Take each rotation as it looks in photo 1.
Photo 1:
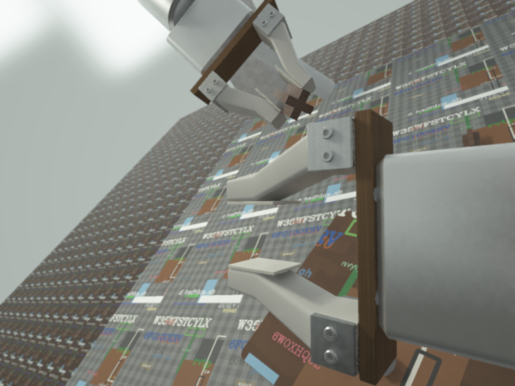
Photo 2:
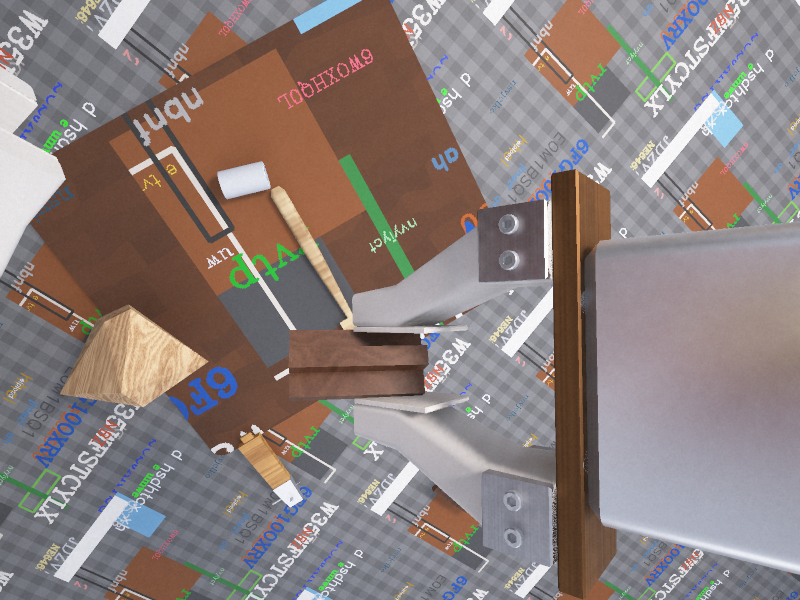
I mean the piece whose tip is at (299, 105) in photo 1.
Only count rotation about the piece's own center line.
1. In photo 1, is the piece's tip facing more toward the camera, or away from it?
toward

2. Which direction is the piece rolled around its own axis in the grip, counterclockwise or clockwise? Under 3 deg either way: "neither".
counterclockwise
